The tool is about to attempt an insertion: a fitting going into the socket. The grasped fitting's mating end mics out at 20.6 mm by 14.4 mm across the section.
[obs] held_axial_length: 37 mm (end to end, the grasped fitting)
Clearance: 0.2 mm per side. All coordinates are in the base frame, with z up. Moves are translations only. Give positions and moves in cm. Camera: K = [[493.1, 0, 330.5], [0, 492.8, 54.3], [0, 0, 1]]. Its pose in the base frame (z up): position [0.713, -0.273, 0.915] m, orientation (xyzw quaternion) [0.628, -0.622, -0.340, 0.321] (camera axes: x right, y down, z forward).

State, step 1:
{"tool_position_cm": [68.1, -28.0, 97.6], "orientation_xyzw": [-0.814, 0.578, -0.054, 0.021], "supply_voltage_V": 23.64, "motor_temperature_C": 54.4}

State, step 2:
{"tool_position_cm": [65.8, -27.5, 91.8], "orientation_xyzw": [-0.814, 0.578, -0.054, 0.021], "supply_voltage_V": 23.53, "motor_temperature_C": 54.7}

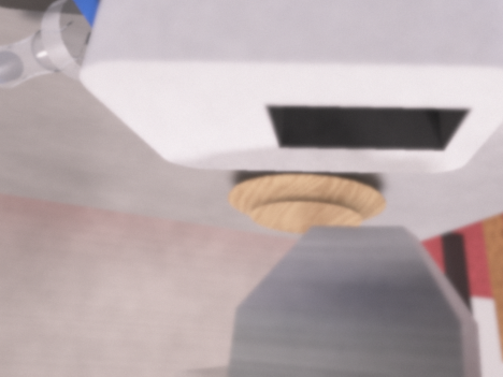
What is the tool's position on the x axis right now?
65.8 cm

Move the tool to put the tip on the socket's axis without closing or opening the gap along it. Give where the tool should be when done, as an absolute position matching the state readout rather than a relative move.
[65.8, -27.5, 91.8]

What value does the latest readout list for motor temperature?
54.7 C

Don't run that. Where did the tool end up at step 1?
[68.1, -28.0, 97.6]

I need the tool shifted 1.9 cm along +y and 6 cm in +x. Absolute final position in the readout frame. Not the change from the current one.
[71.8, -25.6, 91.8]
